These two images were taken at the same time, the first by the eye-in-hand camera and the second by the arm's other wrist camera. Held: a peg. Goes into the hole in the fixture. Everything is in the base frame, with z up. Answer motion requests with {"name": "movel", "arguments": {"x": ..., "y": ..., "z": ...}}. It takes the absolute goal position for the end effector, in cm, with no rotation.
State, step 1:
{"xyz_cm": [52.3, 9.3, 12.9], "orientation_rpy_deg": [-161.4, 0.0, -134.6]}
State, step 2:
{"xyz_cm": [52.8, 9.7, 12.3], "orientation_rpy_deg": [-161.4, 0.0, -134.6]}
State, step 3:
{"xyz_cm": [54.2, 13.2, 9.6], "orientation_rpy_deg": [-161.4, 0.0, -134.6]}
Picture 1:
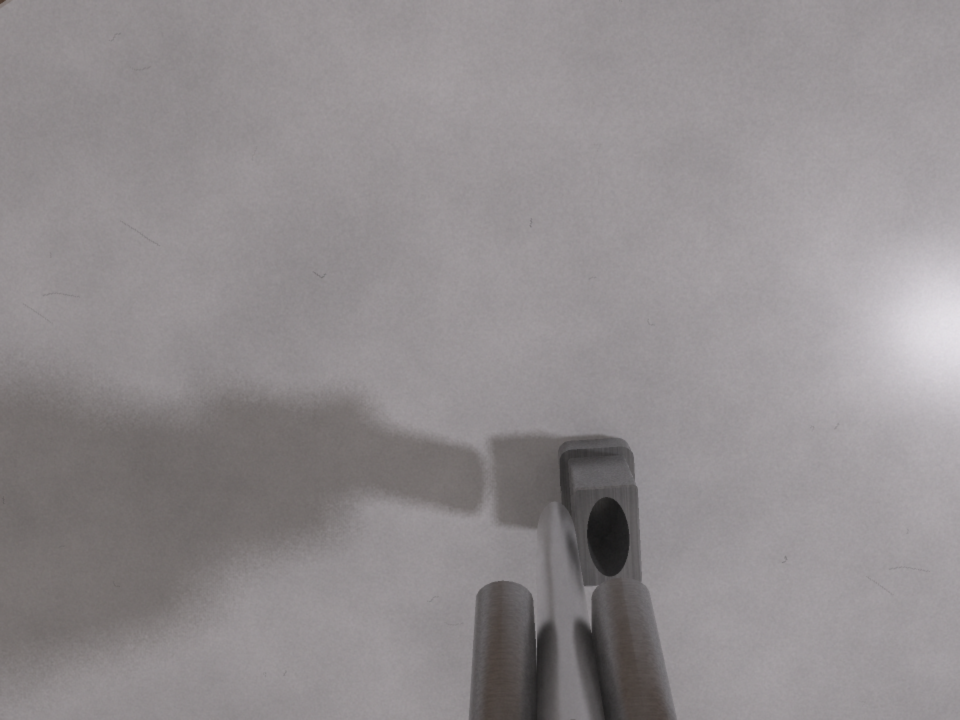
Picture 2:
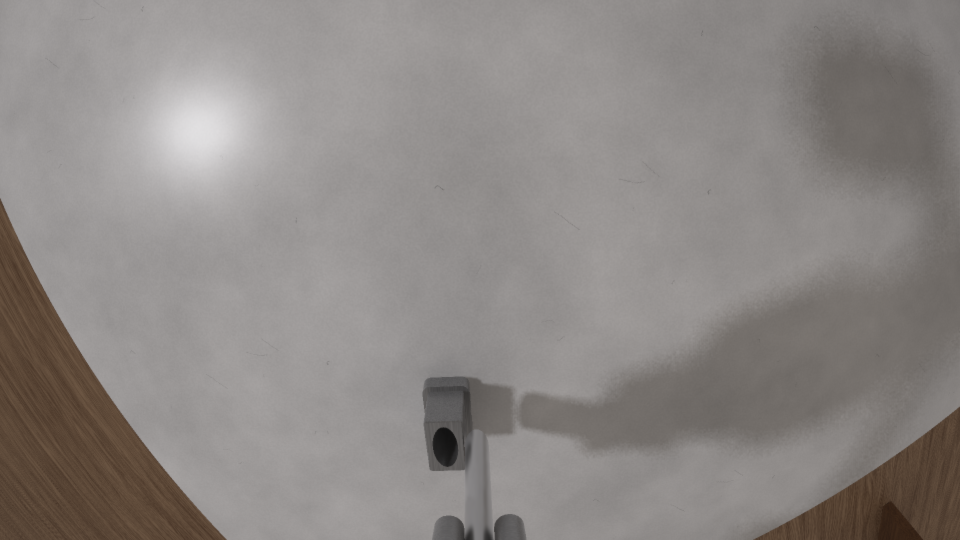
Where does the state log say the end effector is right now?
[54.2, 13.2, 9.6]
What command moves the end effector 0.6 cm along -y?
{"name": "movel", "arguments": {"x": 54.2, "y": 12.6, "z": 9.6}}
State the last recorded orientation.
[-161.4, 0.0, -134.6]
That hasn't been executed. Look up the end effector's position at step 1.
[52.3, 9.3, 12.9]
